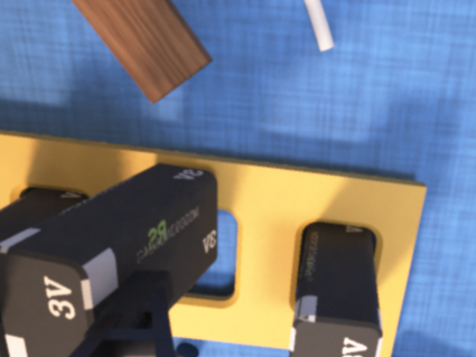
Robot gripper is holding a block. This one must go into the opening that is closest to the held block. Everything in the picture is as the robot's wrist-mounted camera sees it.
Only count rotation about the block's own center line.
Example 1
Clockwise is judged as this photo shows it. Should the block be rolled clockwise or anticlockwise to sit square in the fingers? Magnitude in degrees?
anticlockwise, 5.5°

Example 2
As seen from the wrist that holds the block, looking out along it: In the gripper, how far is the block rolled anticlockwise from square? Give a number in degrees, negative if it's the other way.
-5.5

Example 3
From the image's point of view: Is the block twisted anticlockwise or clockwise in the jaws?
clockwise
